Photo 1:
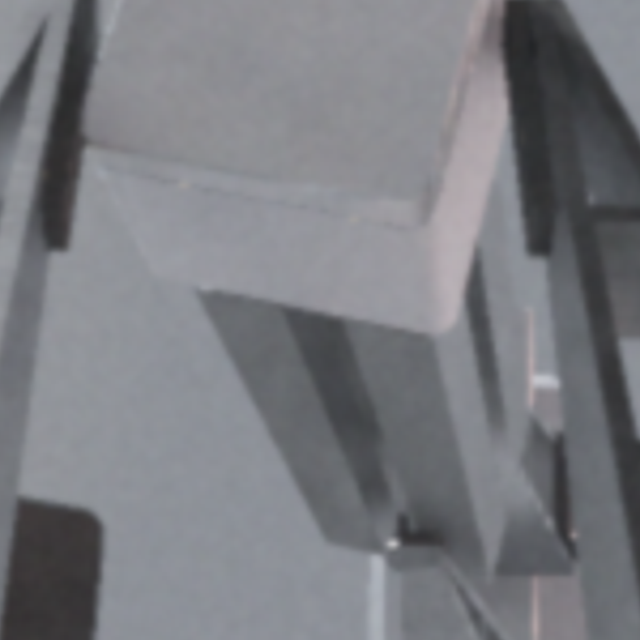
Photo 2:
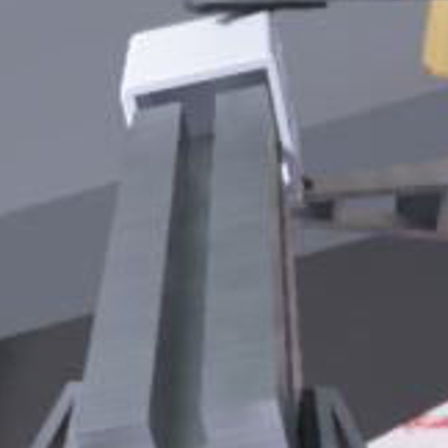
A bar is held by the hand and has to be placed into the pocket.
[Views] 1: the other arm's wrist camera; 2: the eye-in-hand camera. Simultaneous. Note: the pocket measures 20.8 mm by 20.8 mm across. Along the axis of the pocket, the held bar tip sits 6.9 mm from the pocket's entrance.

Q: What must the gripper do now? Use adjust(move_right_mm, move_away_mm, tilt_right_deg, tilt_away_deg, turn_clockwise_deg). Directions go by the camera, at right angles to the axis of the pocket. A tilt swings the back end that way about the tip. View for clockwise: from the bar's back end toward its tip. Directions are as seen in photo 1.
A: adjust(0.2, -0.1, 0, 0, 0)

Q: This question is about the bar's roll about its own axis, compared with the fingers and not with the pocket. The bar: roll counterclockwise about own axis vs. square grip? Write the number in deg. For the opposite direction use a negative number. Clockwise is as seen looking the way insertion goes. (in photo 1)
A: 13.7
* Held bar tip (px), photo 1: (343, 199)
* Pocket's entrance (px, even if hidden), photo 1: (336, 164)
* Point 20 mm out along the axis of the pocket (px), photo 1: (363, 259)
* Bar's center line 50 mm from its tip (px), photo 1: (400, 387)
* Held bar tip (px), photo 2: (213, 161)
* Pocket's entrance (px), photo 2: (213, 145)
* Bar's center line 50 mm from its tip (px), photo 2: (205, 321)
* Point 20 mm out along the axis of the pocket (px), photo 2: (212, 198)
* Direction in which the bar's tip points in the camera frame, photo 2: [0.03, -0.59, 0.81]
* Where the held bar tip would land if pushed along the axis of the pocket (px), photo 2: (213, 144)
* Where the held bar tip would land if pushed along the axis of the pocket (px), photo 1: (333, 164)

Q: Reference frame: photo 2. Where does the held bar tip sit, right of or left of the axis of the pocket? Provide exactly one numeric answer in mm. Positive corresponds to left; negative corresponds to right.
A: 0.0
